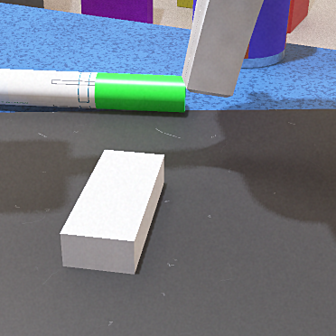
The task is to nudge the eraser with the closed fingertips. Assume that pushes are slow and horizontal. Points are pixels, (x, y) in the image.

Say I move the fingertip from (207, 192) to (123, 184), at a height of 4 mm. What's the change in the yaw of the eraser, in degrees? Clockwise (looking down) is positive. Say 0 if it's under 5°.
-36
